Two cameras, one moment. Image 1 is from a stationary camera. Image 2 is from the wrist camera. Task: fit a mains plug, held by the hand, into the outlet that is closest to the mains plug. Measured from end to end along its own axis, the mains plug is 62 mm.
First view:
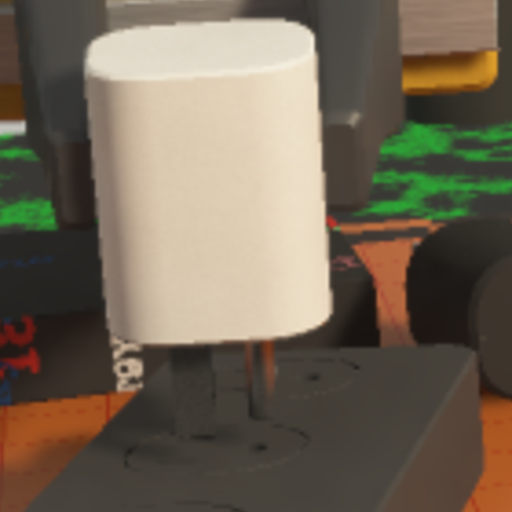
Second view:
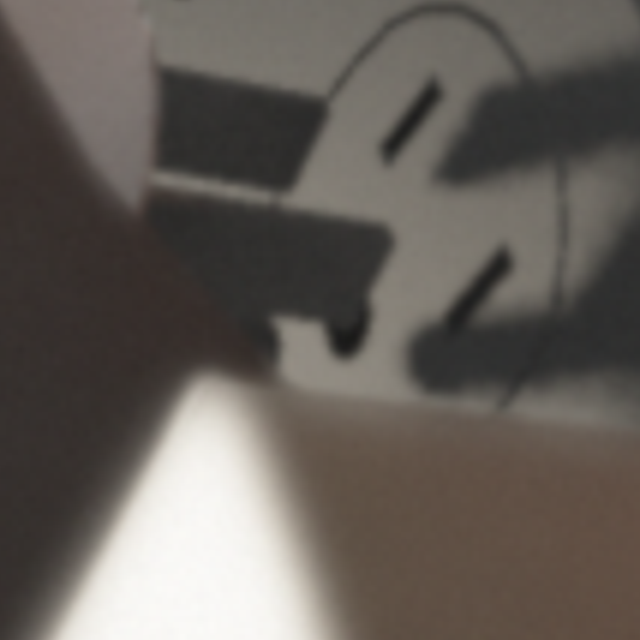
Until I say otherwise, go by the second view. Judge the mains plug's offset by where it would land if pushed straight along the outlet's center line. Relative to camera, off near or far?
Far
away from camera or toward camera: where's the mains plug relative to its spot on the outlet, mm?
away from camera, 1.9 mm
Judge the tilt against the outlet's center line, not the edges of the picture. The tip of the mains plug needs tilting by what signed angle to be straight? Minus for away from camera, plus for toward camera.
-6.5°
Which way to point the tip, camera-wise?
Away from the camera.
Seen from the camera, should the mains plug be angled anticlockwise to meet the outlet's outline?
No
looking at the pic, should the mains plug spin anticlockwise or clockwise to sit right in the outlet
clockwise
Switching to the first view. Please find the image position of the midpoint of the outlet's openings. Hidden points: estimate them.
(215, 449)
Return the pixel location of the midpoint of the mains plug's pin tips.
(227, 419)
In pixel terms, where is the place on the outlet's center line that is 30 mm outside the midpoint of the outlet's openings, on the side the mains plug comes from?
(196, 270)
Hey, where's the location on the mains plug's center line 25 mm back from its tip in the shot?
(216, 274)
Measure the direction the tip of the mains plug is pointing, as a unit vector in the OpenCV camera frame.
[0.06, 0.91, 0.41]
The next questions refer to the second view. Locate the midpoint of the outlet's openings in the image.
(398, 259)
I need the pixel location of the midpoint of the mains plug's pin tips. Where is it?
(307, 279)
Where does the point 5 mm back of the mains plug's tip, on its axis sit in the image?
(232, 267)
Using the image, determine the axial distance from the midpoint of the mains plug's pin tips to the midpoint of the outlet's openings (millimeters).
5.0
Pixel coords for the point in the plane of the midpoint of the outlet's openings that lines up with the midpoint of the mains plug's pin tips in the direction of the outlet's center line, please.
(376, 286)
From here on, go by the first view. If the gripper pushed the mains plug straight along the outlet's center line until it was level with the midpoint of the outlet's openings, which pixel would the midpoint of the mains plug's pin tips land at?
(230, 448)
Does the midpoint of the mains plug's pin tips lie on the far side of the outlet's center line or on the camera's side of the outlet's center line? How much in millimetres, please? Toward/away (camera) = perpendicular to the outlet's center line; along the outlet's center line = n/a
0.6 mm to the camera's side
